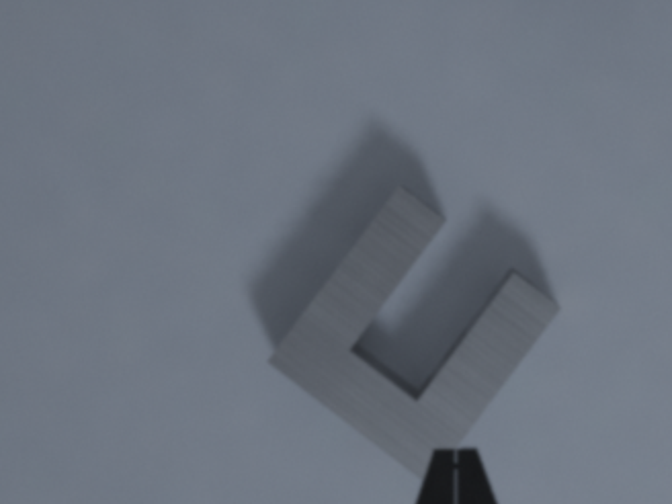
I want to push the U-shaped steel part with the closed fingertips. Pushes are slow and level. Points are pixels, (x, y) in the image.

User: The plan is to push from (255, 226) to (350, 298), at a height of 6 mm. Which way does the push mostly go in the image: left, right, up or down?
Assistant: right

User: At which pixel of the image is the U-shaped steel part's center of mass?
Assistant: (406, 340)

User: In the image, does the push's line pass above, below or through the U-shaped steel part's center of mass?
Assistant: Through it

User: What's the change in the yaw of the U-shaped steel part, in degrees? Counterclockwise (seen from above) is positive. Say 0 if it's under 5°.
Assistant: 0
